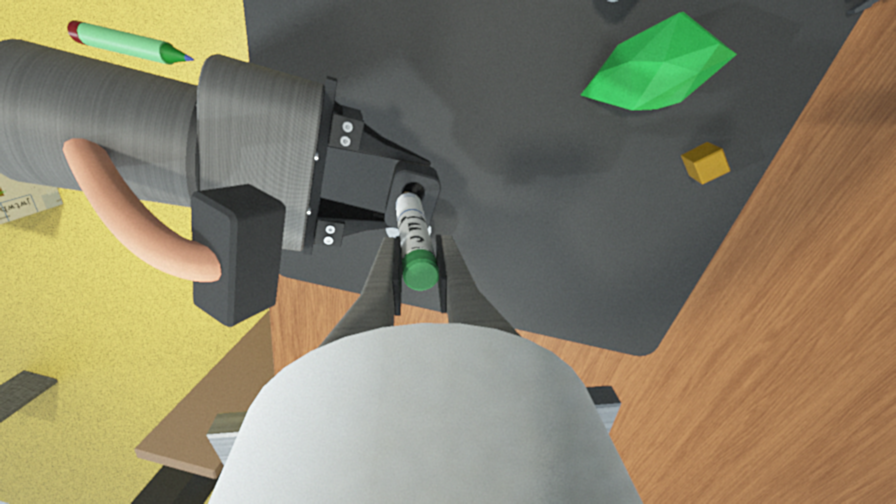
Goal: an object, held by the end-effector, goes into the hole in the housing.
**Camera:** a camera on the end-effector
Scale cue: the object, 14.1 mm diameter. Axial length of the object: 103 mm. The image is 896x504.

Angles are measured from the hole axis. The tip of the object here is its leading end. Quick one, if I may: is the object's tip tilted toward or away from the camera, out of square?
Away
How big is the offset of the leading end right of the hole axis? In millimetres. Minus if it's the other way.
-5
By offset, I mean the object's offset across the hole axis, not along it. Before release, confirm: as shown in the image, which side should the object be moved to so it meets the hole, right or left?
Right
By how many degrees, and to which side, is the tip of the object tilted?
2° to the left
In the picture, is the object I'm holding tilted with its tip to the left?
Yes
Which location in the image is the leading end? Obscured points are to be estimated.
x=406, y=192
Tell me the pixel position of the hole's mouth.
x=413, y=193
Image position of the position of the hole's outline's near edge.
x=413, y=182
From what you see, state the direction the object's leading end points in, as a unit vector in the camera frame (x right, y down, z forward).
[-0.17, -0.47, 0.87]
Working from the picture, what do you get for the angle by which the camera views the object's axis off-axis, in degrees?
18°
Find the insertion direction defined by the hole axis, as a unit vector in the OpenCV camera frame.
[-0.12, -0.50, 0.86]
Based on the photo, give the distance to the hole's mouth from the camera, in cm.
23.3 cm
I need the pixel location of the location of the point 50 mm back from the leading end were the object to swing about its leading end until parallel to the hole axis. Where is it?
x=408, y=226
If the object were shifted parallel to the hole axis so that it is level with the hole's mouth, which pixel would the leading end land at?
x=406, y=191
